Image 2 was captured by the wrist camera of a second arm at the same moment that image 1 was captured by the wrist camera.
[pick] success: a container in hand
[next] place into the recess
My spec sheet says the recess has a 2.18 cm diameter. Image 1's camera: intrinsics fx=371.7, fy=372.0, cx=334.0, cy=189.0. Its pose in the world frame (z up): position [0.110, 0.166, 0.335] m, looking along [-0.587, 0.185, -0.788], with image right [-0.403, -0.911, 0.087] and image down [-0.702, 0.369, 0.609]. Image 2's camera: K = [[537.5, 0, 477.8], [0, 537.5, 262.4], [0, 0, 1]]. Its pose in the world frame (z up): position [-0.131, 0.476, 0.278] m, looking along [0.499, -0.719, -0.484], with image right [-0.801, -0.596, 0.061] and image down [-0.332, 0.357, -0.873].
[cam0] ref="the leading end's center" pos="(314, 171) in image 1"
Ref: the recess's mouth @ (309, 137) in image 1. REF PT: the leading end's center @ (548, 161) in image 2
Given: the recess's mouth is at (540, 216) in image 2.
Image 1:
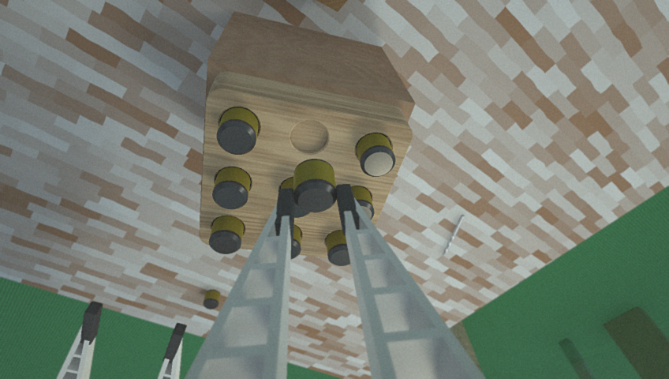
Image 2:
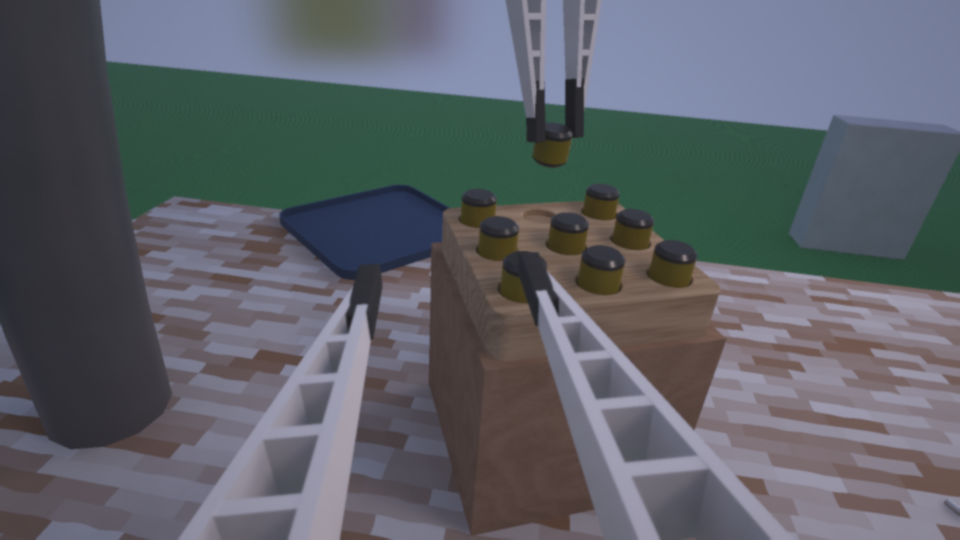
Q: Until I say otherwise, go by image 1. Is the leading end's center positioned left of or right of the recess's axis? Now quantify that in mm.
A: right, 1.2 mm
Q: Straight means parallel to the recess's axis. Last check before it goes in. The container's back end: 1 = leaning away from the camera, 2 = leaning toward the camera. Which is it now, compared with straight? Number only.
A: 1
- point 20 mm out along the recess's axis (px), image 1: (310, 156)
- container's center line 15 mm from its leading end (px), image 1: (315, 192)
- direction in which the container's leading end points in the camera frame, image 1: [-0.08, -0.69, 0.72]
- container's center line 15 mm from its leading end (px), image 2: (553, 137)
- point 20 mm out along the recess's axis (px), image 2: (544, 184)
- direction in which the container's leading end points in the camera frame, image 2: [-0.10, 0.82, 0.57]
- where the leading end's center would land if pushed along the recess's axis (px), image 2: (542, 215)
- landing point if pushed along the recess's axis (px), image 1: (311, 138)
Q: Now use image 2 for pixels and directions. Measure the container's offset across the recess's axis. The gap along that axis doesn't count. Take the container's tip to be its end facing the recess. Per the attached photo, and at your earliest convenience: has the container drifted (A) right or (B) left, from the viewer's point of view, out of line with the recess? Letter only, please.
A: A
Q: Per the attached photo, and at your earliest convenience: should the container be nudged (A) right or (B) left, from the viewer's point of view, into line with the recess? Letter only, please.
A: B
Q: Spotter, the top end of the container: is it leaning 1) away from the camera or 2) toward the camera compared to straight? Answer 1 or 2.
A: 2
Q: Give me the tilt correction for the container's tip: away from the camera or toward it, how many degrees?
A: Toward the camera, 5°
